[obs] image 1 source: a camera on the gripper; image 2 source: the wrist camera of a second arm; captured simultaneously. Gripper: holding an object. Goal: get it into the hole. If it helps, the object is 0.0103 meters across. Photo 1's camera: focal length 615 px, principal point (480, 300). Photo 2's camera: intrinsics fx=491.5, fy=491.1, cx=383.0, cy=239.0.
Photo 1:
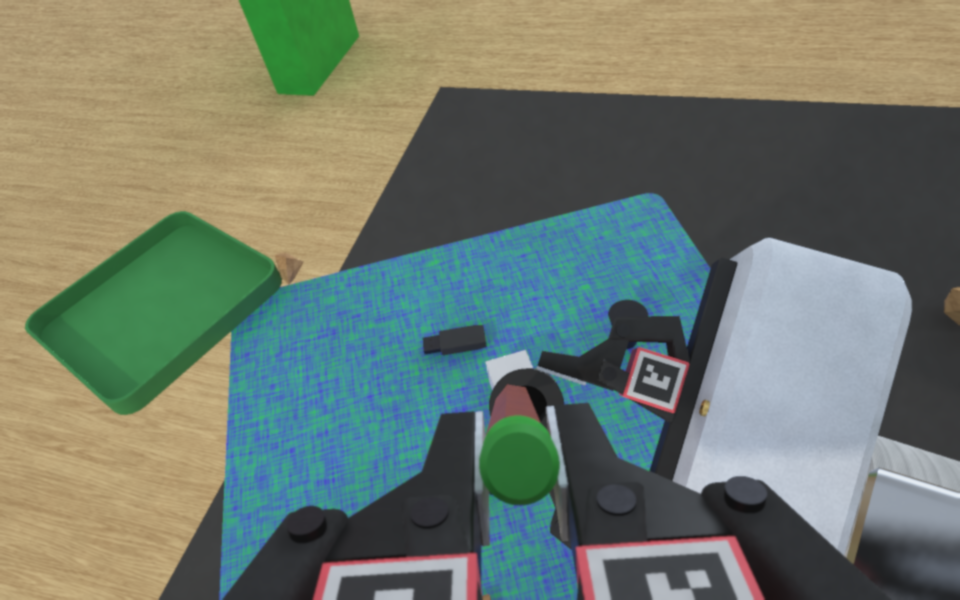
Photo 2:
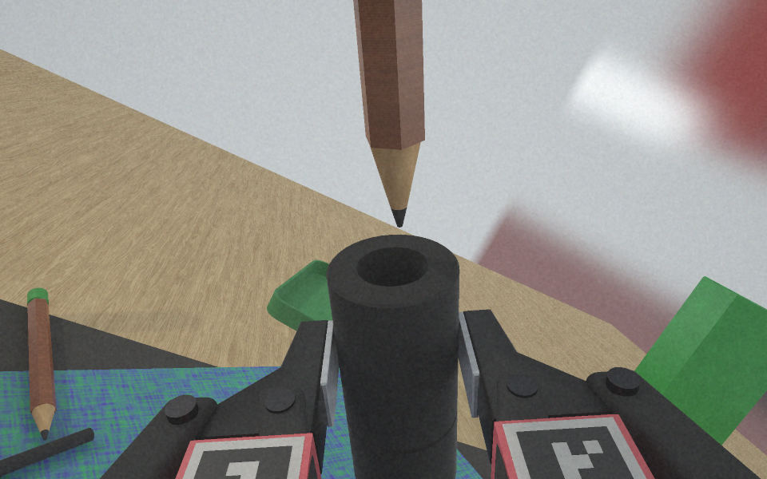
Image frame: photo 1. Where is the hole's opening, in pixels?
(526, 406)
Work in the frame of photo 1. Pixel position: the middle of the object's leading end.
(513, 397)
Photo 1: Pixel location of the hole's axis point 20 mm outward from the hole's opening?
(523, 410)
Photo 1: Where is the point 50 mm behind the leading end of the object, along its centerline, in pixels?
(515, 413)
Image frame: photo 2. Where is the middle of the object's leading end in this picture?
(399, 225)
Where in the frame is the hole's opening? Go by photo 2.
(392, 265)
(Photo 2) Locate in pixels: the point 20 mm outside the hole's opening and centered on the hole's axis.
(385, 160)
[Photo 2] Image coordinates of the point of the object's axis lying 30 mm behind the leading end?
(390, 56)
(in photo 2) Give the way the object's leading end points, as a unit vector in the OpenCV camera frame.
[0.07, 0.83, 0.55]
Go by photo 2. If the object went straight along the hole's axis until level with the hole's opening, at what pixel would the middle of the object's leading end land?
(401, 252)
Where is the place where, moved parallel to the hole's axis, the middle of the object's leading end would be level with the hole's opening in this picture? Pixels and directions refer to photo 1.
(514, 396)
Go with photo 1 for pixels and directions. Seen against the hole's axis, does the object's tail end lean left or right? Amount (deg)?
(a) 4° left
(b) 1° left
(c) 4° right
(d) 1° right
c
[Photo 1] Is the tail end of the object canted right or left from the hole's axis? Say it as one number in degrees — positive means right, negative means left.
+4
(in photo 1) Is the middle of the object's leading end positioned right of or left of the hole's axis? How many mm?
left, 4 mm
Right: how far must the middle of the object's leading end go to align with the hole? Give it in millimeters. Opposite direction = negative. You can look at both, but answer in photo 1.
+4
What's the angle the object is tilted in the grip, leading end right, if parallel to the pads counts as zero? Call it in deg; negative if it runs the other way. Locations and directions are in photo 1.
0
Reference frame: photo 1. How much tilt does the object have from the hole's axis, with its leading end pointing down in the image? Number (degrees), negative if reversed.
-2
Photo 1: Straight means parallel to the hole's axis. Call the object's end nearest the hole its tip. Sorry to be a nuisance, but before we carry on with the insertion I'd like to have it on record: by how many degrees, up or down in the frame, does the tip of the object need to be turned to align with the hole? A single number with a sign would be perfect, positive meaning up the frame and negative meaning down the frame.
-2°
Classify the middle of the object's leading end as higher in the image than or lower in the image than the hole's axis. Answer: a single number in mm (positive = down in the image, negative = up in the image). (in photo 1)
-3
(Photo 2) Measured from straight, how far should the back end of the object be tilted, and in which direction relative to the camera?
4°, away from the camera
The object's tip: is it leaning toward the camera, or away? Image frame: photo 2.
away
